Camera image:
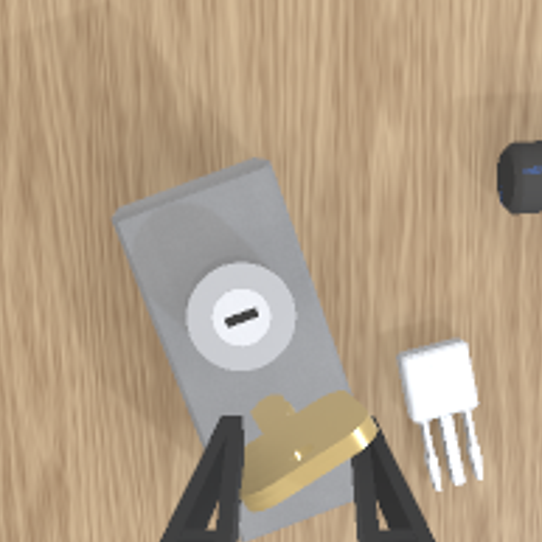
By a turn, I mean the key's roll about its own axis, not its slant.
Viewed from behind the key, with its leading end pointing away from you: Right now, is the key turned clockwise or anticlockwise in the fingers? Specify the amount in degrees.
anticlockwise, 31°
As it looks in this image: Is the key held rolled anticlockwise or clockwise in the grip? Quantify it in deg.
anticlockwise, 31°
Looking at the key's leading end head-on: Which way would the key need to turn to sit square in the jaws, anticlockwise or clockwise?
anticlockwise
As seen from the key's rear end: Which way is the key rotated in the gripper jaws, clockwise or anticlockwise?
anticlockwise
